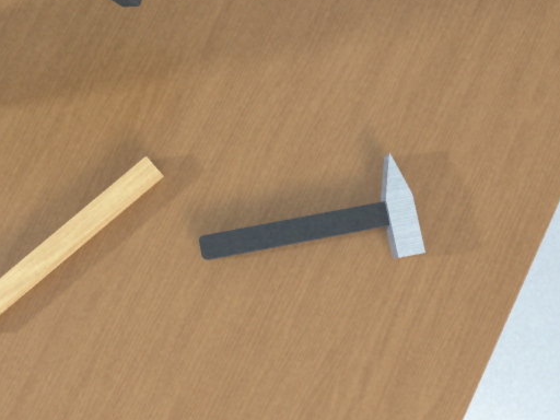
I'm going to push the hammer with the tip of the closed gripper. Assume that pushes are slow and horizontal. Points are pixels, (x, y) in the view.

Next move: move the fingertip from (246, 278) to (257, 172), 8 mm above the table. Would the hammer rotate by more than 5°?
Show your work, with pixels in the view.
In the view, it goes mostly up.
The center of mass is at (388, 216).
The push's line passes left of the center of mass.
Pushing up, left of the center of mass, turns it clockwise.
Answer: Yes.
